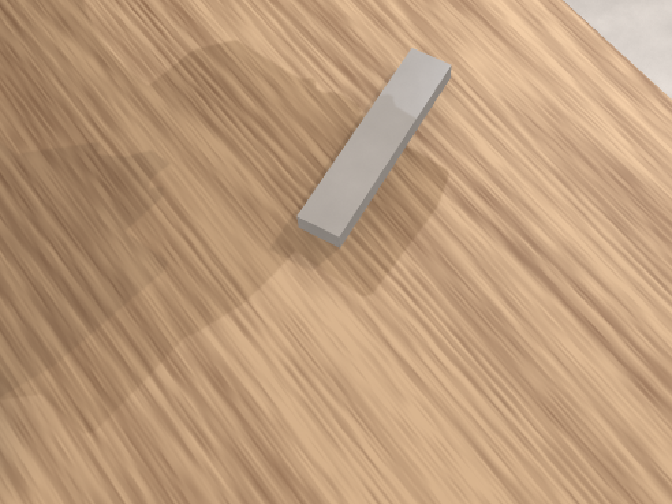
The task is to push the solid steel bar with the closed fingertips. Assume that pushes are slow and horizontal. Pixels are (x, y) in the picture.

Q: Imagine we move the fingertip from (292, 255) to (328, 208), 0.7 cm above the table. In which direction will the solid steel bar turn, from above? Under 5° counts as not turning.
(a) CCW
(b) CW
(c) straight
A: c
